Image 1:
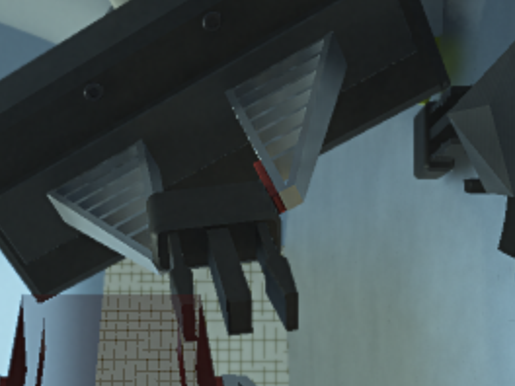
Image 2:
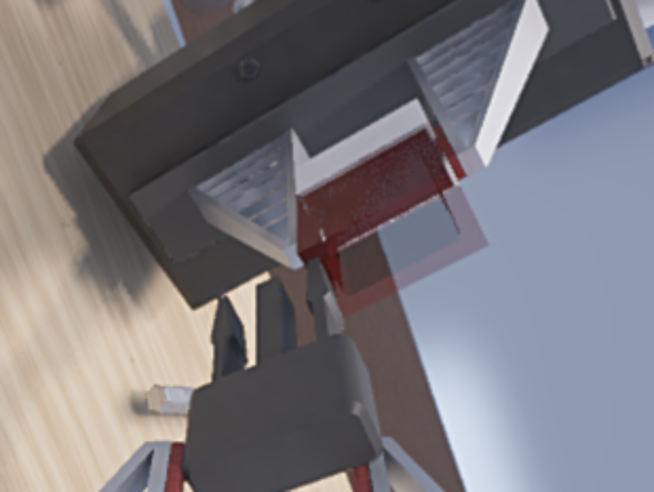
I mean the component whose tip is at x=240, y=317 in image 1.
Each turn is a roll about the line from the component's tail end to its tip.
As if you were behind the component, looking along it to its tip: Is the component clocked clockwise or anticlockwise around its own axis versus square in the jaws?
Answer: Anticlockwise
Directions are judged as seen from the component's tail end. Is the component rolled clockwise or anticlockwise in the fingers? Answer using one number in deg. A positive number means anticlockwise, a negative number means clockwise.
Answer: 24
